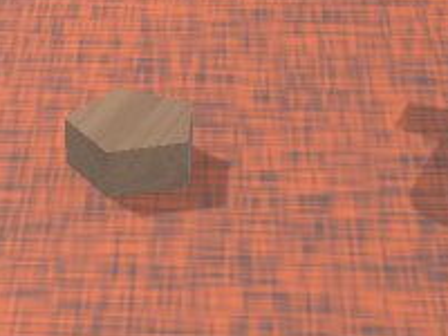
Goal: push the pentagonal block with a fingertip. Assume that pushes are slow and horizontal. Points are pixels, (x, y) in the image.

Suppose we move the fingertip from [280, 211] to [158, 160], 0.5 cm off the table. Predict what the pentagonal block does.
It slides along with almost no turn.
